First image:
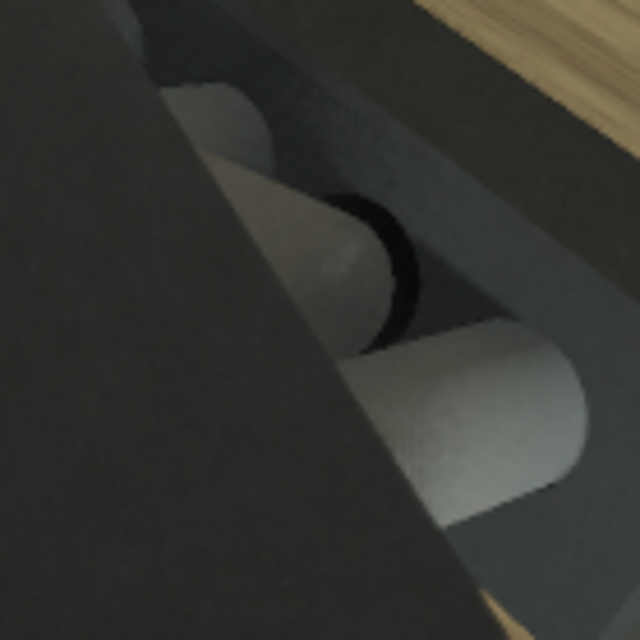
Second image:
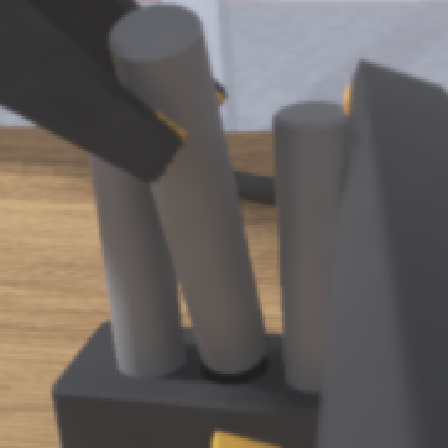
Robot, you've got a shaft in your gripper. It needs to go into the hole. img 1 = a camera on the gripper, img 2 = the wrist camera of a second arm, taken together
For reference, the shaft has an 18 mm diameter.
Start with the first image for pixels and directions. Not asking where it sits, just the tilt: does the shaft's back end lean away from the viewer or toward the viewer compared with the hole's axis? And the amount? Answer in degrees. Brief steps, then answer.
Leading end at (318, 289)
10 mm back along its center line: (280, 276)
If it were straight, that would be at (262, 303)
The difference has a component of 20.1 px toward the viewer
At about 7.36 px/mm, that's 20.1 / 7.36 = 2.7 mm
Its back end leans asin(2.7 / 10) = 16° that way, so its leading end points away from the viewer
Answer: Toward, 16°
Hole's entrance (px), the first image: (348, 274)
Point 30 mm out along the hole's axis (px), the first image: (172, 314)
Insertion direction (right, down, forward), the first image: [0.77, -0.10, 0.63]
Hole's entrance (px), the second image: (234, 366)
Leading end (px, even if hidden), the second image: (234, 348)
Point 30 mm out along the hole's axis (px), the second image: (226, 262)
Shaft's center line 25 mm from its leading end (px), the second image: (218, 284)
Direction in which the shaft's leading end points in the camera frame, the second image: [0.13, 0.65, 0.75]
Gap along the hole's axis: 4.4 mm
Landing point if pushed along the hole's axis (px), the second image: (235, 363)
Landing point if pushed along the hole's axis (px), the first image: (342, 284)
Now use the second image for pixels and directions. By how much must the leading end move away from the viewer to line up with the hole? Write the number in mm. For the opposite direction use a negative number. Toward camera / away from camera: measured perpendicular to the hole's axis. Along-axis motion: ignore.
-1.4
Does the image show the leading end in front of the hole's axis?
No
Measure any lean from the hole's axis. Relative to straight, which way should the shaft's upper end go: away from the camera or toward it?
Its upper end should go away from the camera.
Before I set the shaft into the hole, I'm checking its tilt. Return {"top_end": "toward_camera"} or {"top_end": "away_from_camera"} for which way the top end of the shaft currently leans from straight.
{"top_end": "toward_camera"}
